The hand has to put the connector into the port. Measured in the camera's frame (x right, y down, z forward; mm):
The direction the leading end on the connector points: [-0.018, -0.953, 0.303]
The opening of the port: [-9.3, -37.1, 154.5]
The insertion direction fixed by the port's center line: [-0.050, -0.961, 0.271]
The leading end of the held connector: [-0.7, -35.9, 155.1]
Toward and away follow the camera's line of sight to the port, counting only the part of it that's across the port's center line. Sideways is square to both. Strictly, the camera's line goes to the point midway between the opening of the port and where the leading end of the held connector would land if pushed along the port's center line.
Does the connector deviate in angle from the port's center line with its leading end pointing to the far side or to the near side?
far side
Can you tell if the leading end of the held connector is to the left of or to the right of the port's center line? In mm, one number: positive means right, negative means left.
8
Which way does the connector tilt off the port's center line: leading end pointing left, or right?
right
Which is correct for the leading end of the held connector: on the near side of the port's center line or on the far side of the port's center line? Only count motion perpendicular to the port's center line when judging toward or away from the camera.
far side
